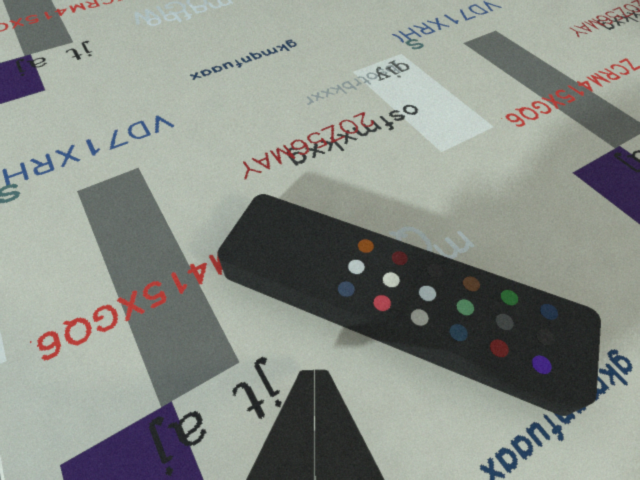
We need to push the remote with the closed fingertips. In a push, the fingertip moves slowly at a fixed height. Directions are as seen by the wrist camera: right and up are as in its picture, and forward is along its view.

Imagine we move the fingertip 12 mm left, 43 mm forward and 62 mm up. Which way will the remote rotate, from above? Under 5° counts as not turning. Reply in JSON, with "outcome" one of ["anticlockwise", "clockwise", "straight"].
{"outcome": "clockwise"}

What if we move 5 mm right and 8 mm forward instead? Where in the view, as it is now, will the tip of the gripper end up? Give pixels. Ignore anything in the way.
[327, 368]
